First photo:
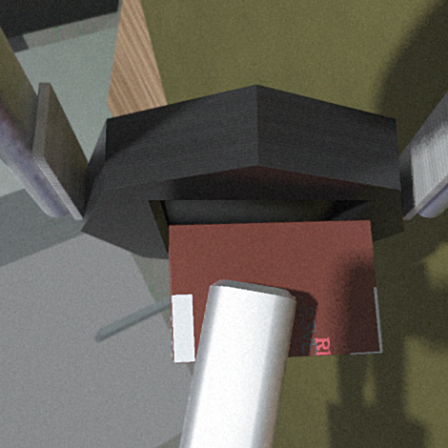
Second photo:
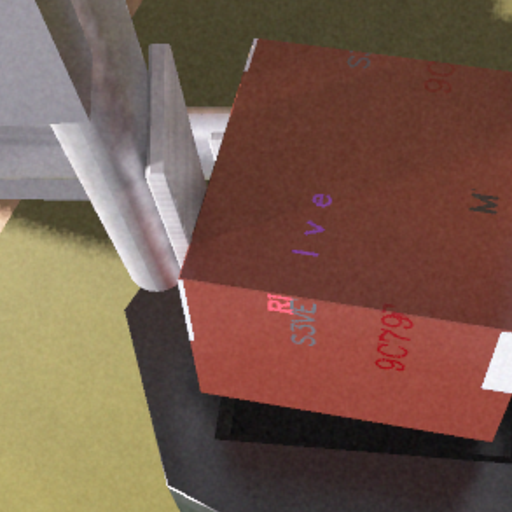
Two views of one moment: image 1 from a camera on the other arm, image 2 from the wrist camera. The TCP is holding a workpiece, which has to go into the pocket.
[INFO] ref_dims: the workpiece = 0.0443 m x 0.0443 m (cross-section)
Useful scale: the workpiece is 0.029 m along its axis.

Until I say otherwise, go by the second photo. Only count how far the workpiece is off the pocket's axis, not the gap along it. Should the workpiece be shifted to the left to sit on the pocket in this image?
No

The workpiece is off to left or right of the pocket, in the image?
Left

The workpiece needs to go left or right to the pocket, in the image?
Right

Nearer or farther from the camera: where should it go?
nearer

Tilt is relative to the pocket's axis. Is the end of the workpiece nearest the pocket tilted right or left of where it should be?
left

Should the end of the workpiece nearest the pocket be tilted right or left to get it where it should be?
right

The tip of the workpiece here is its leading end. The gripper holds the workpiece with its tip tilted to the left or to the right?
The tip is tilted to the left.

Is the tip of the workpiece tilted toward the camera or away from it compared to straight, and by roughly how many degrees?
Toward the camera, 3°

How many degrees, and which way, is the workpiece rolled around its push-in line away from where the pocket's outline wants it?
5° clockwise.

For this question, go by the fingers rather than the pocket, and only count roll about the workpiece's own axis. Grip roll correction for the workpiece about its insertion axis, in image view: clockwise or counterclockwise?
counterclockwise

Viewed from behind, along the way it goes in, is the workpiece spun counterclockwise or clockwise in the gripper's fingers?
clockwise

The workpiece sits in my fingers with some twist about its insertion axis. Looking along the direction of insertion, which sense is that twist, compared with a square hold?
Clockwise
